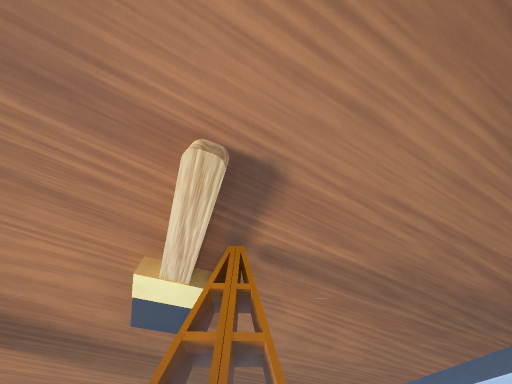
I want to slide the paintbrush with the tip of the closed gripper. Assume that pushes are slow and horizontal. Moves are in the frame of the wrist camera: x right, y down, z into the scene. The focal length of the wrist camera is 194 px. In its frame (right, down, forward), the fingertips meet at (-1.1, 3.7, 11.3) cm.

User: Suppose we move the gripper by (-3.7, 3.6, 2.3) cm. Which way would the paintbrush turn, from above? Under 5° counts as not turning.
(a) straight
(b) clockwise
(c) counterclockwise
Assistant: b

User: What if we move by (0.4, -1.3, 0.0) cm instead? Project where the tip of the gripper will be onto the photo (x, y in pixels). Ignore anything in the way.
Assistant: (242, 232)

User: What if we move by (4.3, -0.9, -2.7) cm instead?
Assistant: (327, 255)

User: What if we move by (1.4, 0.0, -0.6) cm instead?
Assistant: (260, 258)
